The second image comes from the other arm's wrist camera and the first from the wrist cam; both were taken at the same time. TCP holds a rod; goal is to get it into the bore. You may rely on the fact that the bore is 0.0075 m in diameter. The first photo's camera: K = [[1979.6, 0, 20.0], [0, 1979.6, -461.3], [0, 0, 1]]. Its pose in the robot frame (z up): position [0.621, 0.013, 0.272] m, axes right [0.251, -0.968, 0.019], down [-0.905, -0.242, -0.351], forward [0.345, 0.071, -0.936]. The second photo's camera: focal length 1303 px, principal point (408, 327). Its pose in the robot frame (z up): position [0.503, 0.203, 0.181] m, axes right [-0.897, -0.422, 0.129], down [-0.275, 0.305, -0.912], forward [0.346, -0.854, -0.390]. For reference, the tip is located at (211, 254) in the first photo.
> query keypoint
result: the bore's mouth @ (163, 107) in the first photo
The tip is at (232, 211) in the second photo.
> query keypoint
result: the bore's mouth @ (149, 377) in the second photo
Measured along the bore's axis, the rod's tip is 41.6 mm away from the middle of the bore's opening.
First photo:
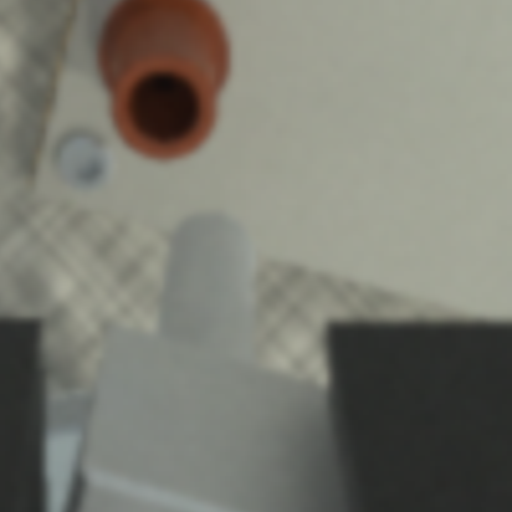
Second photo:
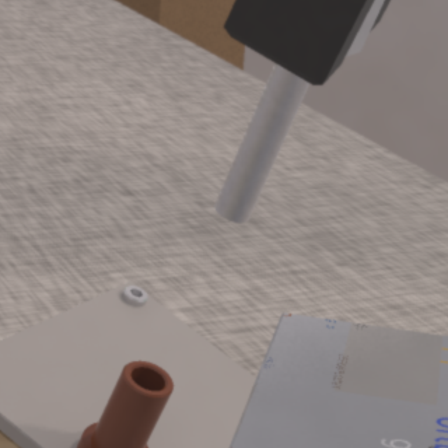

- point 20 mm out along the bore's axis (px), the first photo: (163, 169)
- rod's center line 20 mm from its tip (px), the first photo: (204, 347)
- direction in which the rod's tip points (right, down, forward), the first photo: [0.12, 0.02, 0.99]
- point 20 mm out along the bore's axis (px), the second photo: (184, 304)
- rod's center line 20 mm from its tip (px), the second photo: (269, 126)
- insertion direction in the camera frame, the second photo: [-0.45, 0.75, 0.49]
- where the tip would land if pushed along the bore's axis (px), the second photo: (156, 368)
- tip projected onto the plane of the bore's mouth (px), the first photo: (202, 108)
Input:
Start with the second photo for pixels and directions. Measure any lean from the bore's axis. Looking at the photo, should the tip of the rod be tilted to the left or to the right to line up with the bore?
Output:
To the left.
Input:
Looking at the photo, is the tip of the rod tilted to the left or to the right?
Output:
To the right.
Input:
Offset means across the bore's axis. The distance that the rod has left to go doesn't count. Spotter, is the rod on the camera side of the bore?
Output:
No
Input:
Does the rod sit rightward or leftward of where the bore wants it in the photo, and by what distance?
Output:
Rightward, 0.6 mm
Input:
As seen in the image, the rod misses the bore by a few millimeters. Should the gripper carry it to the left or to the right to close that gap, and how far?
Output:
To the left, 0.6 mm
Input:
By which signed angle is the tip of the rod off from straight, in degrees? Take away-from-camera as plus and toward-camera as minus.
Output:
+3°
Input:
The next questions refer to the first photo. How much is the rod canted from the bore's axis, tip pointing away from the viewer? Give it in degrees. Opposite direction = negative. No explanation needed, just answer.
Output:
1
